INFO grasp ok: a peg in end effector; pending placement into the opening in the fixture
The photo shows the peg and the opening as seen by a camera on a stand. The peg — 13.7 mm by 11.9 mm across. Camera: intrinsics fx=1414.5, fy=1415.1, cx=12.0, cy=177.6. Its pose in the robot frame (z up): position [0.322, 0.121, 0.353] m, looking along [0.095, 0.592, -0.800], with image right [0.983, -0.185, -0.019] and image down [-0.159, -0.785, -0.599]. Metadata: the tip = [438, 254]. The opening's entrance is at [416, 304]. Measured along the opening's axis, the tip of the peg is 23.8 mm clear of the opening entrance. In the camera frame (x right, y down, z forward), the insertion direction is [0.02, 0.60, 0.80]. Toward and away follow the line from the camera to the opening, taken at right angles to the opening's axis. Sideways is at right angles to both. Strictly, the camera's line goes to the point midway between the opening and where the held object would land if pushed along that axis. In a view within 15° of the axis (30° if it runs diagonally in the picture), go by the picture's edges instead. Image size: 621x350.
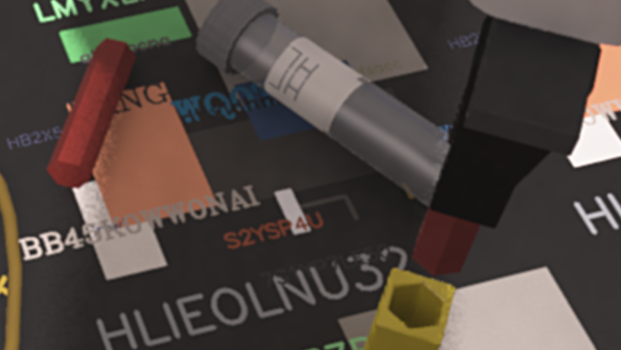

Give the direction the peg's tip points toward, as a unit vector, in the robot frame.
[0.00, 0.00, -1.00]
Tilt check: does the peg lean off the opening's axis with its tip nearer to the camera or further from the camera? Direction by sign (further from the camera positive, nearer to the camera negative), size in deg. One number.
0
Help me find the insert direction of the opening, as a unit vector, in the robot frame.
[0.00, 0.00, -1.00]
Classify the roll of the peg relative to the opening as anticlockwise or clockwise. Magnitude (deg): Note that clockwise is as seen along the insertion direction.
0°
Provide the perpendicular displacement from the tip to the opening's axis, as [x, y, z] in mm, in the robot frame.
[-0.4, 0.2, 0.0]
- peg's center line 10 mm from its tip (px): [448, 230]
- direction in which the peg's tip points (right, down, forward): [0.02, 0.60, 0.80]
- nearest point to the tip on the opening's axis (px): [436, 253]
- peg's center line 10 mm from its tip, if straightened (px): [448, 230]
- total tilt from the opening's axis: 0°
